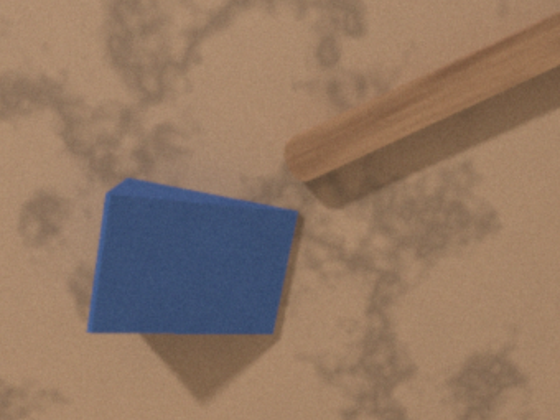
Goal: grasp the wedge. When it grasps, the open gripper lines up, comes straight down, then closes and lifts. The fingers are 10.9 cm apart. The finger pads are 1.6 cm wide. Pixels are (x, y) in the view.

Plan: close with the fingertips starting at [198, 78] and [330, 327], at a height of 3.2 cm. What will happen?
The fingers miss it, and close on air.
